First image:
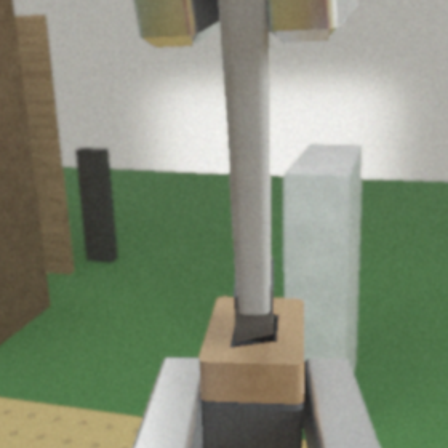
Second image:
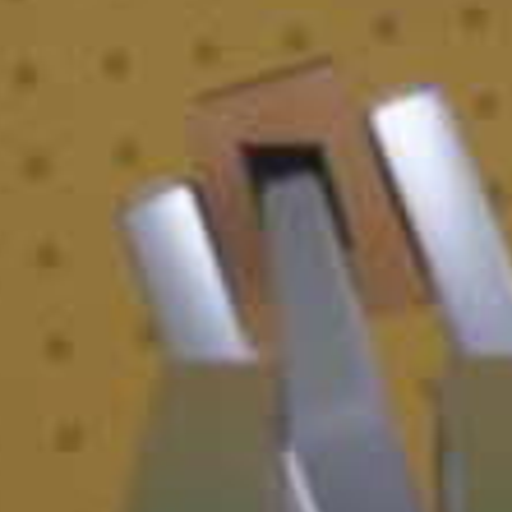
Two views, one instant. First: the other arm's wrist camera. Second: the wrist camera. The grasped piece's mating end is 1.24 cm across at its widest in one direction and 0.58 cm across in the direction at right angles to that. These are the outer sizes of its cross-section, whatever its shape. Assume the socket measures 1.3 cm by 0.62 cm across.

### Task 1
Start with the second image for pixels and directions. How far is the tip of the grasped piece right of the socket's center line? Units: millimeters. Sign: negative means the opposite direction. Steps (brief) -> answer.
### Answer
Tip at [304, 226], socket at [298, 207]
Gap along the axis ≈ 2.5 mm
Pushed straight in, it lands at [304, 223]
Its miss has a component of 5.9 px right
Scale that way ≈ 11.17 px/mm
Offset = 5.9 / 11.17 = 0.5 mm
Answer: 0.5

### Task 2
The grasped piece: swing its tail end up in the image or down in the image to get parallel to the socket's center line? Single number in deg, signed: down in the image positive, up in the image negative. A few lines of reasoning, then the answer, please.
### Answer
Tip at [304, 226]
50 mm back along its center line: [361, 483]
If it were straight, that would be at [312, 322]
The difference has a component of 166.4 px down in the image
At about 16.71 px/mm, that's 166.4 / 16.71 = 10.0 mm
Its tail end leans asin(10.0 / 50) = 12° that way, so its tip points up in the image
Answer: -12

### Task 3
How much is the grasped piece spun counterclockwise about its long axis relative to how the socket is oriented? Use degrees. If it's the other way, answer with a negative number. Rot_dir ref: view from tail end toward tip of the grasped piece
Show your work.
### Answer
Across its tip, its midline runs from [275, 237] to [334, 216]
Matched to the socket, that would run from [274, 236] to [334, 217]
So it's rolled about 2° counterclockwise
Answer: 2

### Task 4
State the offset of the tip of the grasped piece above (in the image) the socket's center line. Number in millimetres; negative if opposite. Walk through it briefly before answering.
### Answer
Tip at [304, 226], socket at [298, 207]
Gap along the axis ≈ 2.5 mm
Pushed straight in, it lands at [304, 223]
Its miss has a component of 16.2 px down in the image
Scale that way ≈ 11.23 px/mm
Offset = 16.2 / 11.23 = 1.4 mm
Answer: -1.4

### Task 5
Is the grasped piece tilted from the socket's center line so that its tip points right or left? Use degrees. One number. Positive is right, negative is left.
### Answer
-3

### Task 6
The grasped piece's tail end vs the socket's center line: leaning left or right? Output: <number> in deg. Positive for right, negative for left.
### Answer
3
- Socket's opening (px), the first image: [256, 327]
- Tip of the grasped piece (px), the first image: [255, 317]
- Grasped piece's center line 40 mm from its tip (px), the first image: [248, 77]
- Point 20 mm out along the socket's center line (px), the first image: [255, 212]
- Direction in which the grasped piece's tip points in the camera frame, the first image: [0.02, 0.88, 0.47]
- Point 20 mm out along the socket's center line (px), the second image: [299, 234]
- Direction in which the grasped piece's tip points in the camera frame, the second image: [-0.12, -0.15, 0.98]
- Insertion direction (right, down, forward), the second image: [-0.07, 0.05, 1.00]
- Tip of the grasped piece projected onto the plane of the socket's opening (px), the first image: [256, 331]
